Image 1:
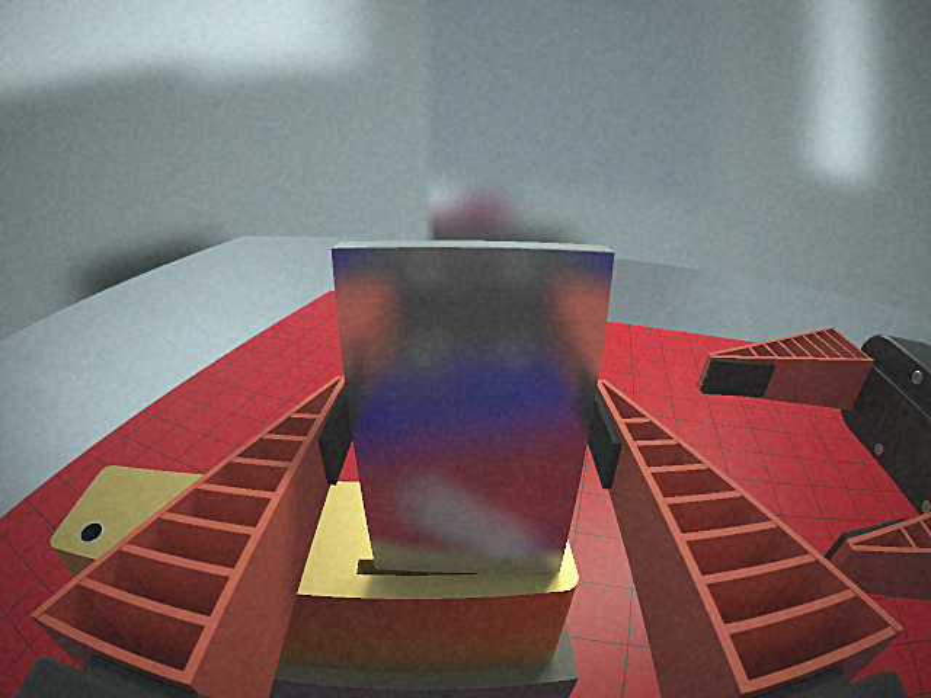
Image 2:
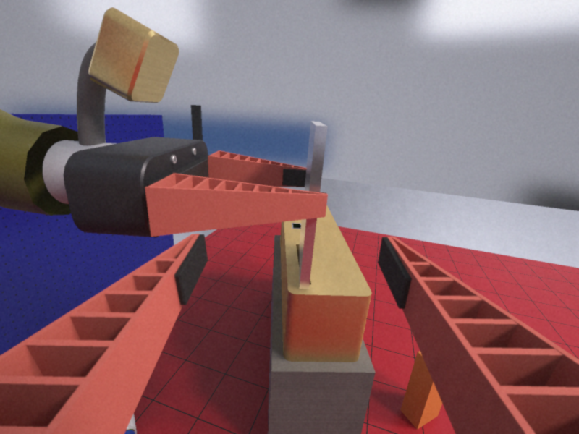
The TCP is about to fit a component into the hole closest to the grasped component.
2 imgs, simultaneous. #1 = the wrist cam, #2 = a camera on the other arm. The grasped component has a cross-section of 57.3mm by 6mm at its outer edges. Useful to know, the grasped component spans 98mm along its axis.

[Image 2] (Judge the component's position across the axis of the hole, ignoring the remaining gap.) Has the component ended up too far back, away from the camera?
No
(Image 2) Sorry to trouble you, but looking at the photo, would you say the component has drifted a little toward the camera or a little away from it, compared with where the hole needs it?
toward
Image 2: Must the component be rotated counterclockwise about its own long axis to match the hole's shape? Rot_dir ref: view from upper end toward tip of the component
yes
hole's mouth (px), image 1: (449, 567)
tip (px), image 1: (467, 566)
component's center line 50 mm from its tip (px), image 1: (470, 439)
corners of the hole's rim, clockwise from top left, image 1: (358, 559), (538, 554), (542, 569), (356, 574)
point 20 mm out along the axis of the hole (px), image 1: (447, 525)
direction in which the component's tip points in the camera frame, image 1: [-0.01, 0.91, 0.42]
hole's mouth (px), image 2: (302, 261)
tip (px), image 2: (303, 265)
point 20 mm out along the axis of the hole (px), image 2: (304, 237)
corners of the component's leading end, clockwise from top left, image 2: (299, 247), (306, 247), (308, 289), (299, 288)
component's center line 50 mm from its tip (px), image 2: (310, 199)
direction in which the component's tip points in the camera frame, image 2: [-0.07, 0.93, 0.36]
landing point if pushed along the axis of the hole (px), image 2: (303, 265)
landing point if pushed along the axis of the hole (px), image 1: (467, 566)
